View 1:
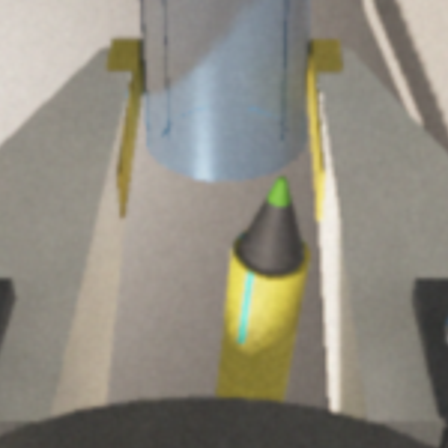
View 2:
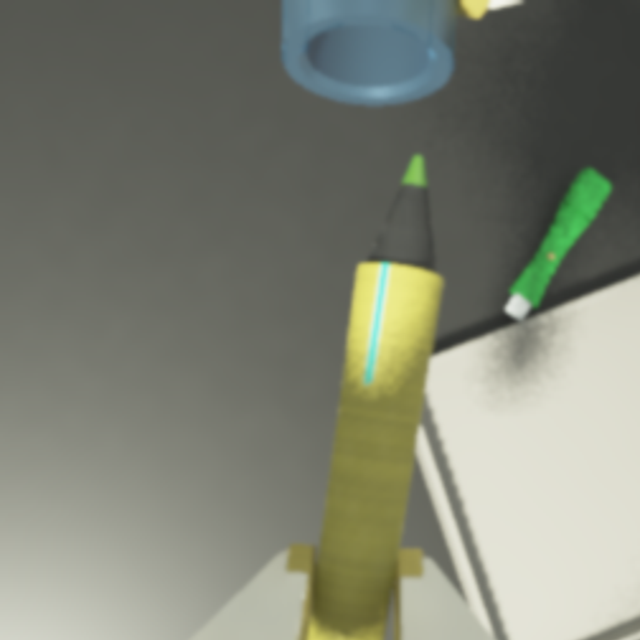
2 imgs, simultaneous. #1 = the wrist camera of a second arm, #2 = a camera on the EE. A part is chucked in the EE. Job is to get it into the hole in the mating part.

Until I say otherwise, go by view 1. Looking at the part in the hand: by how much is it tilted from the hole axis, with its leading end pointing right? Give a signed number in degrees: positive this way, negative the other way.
5.1

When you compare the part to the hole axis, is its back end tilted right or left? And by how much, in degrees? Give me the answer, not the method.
Left, 5.1°

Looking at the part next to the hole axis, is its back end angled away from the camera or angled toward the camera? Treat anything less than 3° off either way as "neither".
Away

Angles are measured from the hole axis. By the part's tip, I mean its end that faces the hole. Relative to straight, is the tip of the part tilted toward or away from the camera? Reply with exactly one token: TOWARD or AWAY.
TOWARD

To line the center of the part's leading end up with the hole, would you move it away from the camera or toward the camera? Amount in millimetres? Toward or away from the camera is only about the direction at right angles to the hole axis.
Toward, 4.7 mm

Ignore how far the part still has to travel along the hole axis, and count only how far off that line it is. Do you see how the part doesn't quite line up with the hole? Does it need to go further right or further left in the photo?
It needs to go further left.

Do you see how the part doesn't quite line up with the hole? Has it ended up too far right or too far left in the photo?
It's ended up too far right.
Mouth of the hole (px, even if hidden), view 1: (226, 138)
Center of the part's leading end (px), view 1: (282, 178)
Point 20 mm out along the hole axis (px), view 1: (226, 234)
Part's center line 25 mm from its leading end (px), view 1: (267, 276)
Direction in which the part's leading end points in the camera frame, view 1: [0.10, -0.81, -0.58]
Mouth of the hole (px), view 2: (367, 64)
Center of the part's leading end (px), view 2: (418, 157)
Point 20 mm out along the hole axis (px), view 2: (362, 198)
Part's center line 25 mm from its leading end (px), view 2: (395, 313)
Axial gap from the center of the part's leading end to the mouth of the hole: 10.9 mm
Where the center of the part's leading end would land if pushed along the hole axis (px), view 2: (422, 86)
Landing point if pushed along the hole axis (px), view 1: (284, 125)
